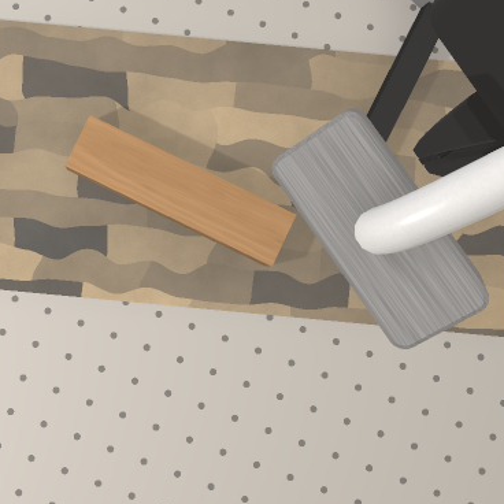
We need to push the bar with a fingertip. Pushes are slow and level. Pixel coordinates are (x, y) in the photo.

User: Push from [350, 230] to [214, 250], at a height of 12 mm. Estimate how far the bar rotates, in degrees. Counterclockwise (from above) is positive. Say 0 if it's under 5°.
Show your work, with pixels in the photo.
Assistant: In the photo, it goes mostly left.
The center of mass is at [179, 191].
The push's line passes below the center of mass.
Pushing left, below the center of mass, turns it clockwise.
Answer: -22
